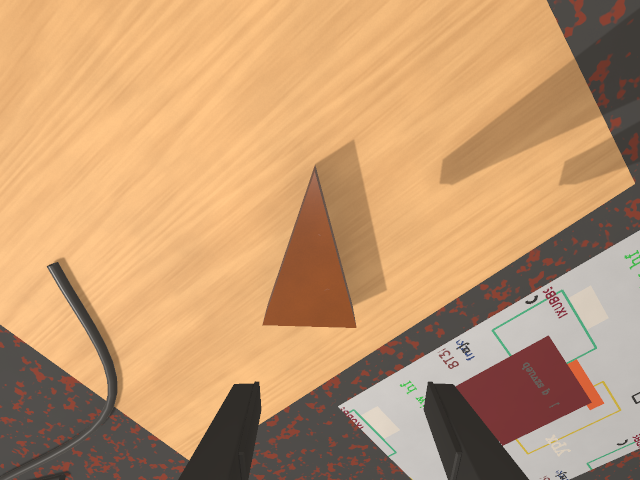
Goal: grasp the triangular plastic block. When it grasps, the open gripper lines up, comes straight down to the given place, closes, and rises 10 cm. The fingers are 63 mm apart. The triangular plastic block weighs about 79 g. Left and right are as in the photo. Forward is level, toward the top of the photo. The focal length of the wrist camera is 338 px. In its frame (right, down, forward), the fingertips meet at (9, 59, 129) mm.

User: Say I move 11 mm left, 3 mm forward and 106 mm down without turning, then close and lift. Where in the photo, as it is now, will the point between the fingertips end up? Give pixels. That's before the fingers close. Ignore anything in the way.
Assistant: (315, 268)

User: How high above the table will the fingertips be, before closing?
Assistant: 11 mm

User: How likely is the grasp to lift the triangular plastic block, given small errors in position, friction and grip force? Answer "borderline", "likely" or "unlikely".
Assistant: likely

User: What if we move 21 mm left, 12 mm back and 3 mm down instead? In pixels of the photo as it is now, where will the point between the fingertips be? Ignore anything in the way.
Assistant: (290, 412)

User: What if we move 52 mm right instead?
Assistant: (479, 394)

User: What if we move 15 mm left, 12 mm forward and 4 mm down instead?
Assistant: (304, 364)
